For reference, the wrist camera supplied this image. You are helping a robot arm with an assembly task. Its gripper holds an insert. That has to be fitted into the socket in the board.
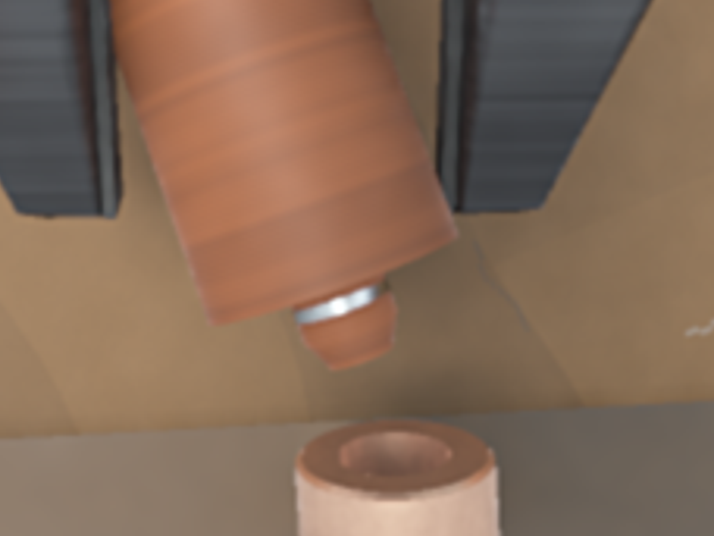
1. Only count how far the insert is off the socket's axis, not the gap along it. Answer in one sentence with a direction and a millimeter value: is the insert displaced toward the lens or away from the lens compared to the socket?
It is displaced 1.3 mm toward the lens.

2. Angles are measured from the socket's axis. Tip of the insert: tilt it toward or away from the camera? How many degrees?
Away, 8°

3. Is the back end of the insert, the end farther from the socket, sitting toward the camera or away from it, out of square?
Away from it

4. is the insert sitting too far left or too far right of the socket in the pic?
too far left

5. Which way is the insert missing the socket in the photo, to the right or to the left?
It's missing it to the left.

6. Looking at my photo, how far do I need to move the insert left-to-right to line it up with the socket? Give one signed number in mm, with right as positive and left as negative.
+2.0 mm

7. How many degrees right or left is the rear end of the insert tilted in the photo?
17° left.
